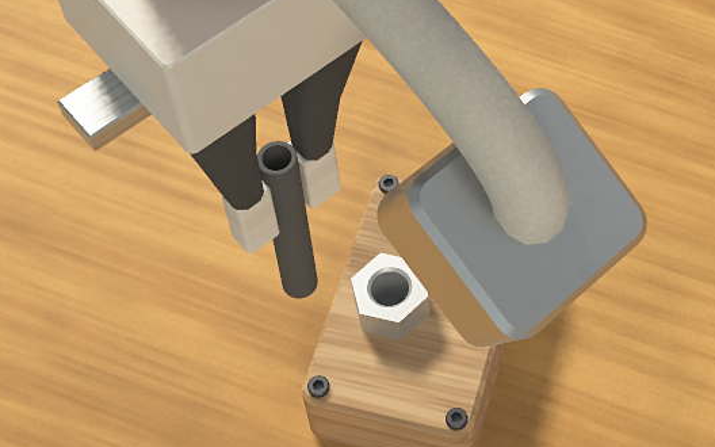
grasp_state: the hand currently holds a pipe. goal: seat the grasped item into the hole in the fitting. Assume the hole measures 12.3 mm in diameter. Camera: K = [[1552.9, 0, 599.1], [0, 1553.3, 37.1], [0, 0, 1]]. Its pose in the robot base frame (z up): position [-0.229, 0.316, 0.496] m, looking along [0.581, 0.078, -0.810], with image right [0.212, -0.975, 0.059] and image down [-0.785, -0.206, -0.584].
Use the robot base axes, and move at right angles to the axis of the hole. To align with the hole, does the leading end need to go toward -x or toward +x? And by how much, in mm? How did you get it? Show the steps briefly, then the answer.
Move to the right ≈ 26.3 mm, along [0.43, -0.90, 0.00]
Move away from the viewer ≈ 14.9 mm, along [0.90, 0.43, 0.00]
x: 26.3 × 0.43 + 14.9 × 0.9 = 24.7 mm
So: +x, 24.7 mm
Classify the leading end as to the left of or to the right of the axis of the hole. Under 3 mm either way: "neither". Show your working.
Leading end at [300, 282], hole at [389, 287]
Gap along the axis ≈ 42.8 mm
Pushed straight in, it lands at [313, 345]
Its miss has a component of 84.4 px to the left
Scale that way ≈ 3.21 px/mm
Offset = 84.4 / 3.21 = 26.3 mm
So: left
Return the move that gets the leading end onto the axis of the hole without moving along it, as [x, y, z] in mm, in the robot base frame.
[24.8, -17.2, 0.0]
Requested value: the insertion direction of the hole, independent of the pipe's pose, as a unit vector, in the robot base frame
[0.00, 0.00, -1.00]
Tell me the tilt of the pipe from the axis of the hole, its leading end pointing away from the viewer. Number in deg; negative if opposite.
+1
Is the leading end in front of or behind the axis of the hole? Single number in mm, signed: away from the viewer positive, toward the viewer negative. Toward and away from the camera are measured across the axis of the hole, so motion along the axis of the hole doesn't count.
-14.9
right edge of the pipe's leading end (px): [317, 279]
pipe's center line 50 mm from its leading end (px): [284, 199]
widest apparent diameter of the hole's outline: 39 px
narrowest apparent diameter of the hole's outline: 34 px
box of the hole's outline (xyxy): [370, 270, 408, 304]
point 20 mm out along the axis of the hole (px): [386, 257]
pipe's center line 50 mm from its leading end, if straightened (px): [281, 196]
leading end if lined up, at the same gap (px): [382, 222]
